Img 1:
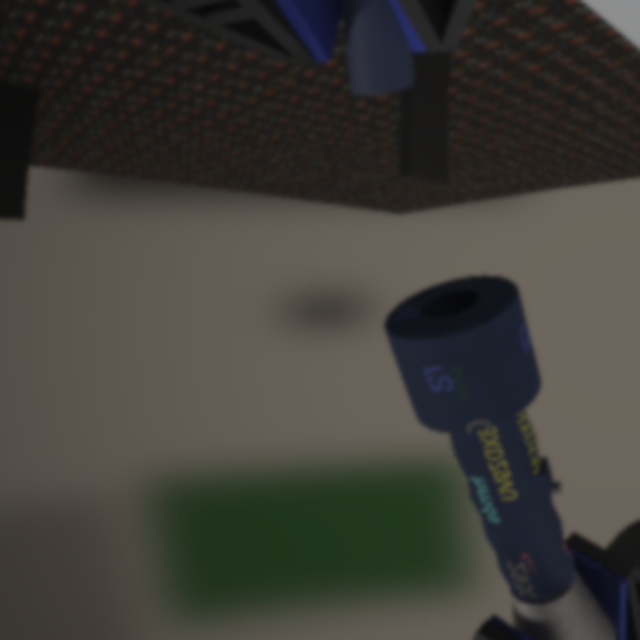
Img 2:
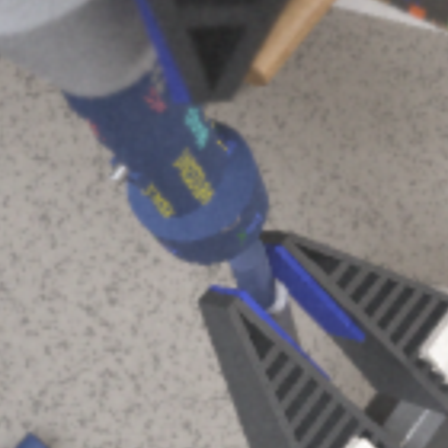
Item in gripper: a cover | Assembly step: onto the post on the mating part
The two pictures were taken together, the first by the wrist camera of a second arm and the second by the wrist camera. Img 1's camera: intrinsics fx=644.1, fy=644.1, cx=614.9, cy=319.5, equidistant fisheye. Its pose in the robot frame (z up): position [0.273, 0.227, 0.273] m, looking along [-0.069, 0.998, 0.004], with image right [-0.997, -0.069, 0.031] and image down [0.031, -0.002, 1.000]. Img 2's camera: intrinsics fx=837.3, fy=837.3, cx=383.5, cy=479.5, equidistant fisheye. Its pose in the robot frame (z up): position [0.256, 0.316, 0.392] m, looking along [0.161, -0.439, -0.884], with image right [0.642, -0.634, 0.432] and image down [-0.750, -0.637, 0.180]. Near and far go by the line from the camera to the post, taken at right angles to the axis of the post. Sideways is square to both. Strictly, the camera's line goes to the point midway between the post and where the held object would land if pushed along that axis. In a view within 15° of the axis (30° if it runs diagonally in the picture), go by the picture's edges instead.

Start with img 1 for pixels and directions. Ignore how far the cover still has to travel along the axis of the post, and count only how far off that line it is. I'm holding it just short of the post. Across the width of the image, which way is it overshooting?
To the right.
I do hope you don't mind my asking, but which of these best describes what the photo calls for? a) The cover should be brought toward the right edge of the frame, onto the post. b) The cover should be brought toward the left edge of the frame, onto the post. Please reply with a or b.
b
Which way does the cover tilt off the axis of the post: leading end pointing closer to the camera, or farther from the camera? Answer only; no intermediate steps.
Farther
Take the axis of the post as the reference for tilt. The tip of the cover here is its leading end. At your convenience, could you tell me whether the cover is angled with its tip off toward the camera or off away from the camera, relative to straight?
Away
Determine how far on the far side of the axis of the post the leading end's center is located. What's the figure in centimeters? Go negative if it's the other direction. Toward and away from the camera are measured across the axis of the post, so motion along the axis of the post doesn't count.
-0.4
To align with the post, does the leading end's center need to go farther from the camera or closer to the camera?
Farther
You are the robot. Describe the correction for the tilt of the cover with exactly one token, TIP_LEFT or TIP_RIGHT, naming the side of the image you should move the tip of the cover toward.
TIP_RIGHT
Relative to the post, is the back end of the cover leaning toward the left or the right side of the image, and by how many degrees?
Toward the right side, 6 degrees
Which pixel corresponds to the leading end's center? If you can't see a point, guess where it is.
[450, 303]
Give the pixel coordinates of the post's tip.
[383, 87]
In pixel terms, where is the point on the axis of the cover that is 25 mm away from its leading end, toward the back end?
[499, 459]
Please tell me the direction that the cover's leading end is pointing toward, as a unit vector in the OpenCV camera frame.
[-0.16, -0.88, -0.44]
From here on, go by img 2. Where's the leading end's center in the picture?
[209, 208]
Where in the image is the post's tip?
[245, 252]
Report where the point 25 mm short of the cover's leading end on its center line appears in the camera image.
[169, 146]
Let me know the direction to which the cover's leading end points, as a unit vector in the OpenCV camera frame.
[-0.01, -0.01, 1.00]
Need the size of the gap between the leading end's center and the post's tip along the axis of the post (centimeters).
2.7
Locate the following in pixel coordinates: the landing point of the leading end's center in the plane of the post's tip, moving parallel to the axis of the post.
[238, 283]
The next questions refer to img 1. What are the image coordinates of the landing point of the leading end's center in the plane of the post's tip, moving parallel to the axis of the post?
[421, 89]
